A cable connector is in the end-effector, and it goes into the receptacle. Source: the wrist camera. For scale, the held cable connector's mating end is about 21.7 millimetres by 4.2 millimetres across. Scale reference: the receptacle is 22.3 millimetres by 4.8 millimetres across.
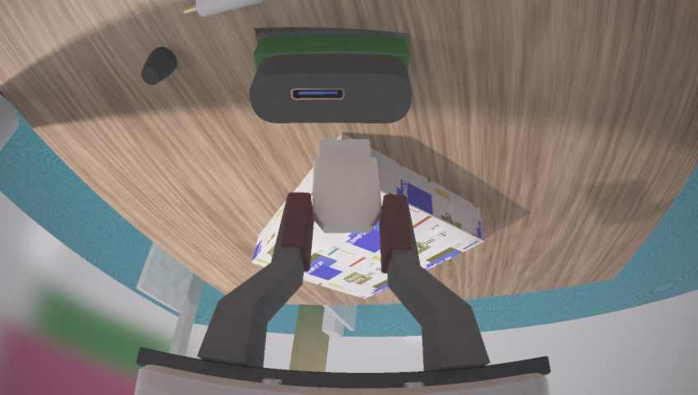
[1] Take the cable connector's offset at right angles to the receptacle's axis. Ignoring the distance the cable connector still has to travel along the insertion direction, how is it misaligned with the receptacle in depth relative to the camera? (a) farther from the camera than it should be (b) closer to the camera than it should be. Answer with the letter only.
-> a
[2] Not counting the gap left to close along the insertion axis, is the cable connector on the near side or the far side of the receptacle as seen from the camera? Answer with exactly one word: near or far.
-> far
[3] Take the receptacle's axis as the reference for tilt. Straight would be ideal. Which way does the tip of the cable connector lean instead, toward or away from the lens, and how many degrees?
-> Toward the lens, 3°
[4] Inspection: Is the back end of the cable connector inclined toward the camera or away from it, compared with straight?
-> The back end is inclined 3° away from the camera.
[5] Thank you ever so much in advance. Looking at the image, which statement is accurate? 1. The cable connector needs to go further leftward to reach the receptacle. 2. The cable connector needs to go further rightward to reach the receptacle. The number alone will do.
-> 1
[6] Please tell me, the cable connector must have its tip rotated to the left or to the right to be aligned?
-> To the right.
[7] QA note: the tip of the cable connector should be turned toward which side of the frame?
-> Right
